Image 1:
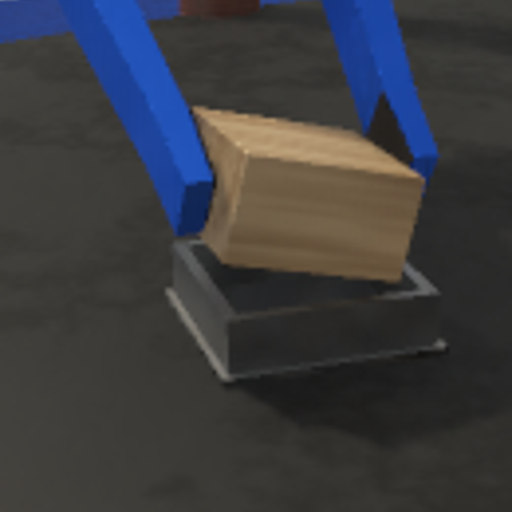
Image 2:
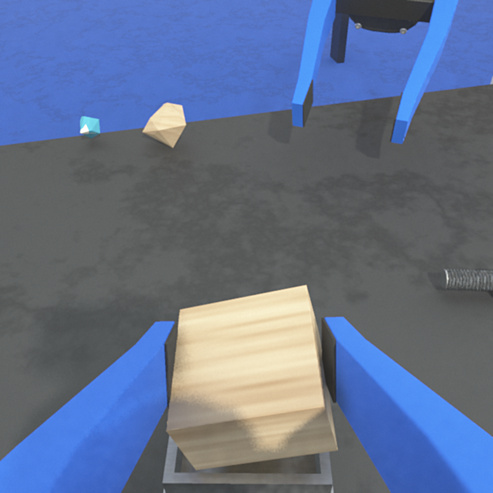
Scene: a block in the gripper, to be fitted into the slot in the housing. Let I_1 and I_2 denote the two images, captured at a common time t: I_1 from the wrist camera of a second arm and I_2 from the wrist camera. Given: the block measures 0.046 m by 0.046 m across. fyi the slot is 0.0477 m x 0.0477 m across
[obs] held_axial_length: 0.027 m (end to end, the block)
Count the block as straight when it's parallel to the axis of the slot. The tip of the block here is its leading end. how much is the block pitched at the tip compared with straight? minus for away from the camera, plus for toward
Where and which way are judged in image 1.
+5°

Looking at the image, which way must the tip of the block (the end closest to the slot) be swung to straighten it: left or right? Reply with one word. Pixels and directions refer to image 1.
right

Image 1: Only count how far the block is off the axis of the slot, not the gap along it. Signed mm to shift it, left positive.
-4.8 mm

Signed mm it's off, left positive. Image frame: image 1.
4.8 mm

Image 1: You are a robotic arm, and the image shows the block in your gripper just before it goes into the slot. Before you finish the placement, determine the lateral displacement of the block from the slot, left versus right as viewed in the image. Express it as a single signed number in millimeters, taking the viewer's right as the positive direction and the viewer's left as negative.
-4.8 mm

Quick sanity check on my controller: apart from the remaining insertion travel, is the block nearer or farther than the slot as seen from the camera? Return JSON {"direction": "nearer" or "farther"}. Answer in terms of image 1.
{"direction": "nearer"}

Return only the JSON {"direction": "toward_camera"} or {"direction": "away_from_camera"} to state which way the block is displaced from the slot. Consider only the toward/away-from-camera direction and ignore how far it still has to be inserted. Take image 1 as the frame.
{"direction": "toward_camera"}

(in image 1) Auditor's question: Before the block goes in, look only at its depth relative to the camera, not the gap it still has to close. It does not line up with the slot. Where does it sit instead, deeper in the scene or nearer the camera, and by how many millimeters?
Nearer the camera, 1.6 mm
